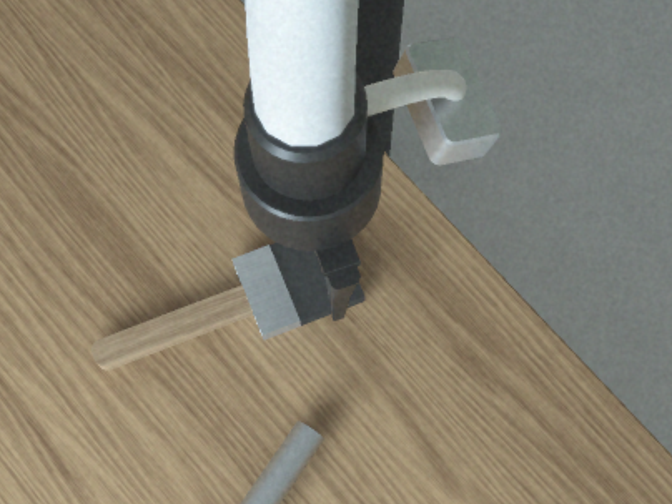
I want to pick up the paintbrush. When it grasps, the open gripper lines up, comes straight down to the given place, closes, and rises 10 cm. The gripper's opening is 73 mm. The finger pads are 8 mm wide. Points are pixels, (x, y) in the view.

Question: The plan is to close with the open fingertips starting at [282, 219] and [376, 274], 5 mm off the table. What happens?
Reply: It slips out as the fingers close.
